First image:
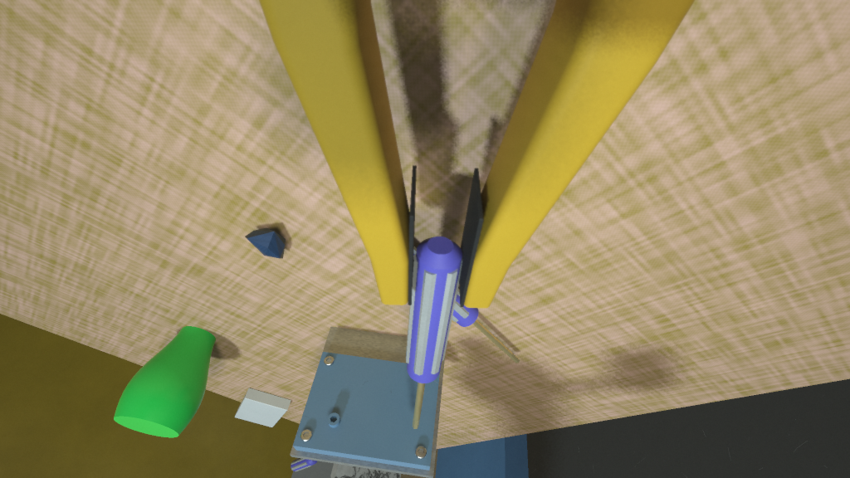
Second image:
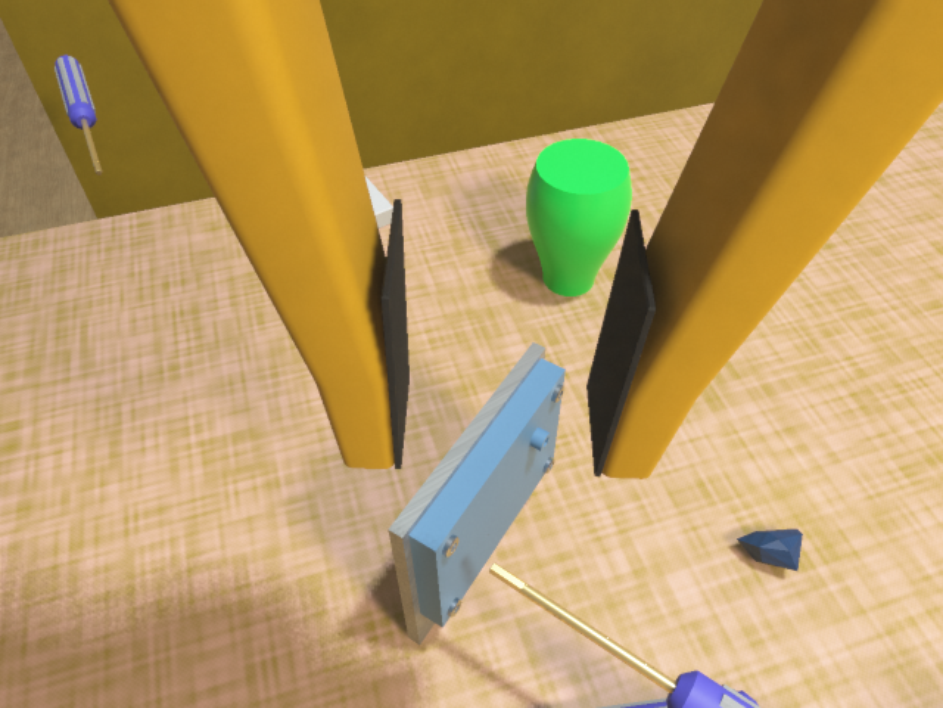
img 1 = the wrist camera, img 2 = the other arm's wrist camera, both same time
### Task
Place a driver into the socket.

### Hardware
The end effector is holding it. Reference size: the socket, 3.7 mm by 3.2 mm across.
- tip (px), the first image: (415, 426)
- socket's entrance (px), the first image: (333, 418)
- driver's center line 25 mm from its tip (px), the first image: (418, 403)
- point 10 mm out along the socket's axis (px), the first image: (331, 412)
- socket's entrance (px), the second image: (546, 442)
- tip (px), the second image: (491, 567)
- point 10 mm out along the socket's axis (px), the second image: (575, 457)
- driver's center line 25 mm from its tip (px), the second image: (571, 619)
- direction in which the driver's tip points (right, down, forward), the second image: [-0.83, -0.47, 0.29]
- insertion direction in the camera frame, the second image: [-0.85, -0.40, 0.35]
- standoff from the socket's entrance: 7 mm
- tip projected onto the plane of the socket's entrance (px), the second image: (469, 554)
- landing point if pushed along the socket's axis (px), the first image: (415, 430)
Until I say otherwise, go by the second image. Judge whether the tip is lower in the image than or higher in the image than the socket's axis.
lower
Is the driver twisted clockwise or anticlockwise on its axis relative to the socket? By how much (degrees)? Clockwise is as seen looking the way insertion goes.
Hard to tell from this view: probably between 6° clockwise and 31° anticlockwise. I'd look again from closer, or from another side.
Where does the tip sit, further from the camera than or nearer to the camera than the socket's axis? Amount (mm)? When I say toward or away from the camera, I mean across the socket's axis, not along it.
20 mm nearer
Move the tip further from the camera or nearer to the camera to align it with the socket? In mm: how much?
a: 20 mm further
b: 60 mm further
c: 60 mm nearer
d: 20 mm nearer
a
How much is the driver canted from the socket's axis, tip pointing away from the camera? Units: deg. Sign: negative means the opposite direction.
-5
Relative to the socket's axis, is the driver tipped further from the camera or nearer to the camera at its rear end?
further
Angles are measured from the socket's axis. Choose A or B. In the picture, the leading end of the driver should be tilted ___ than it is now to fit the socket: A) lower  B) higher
A
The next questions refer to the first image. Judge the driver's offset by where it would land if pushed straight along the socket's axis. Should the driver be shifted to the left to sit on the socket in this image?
Yes
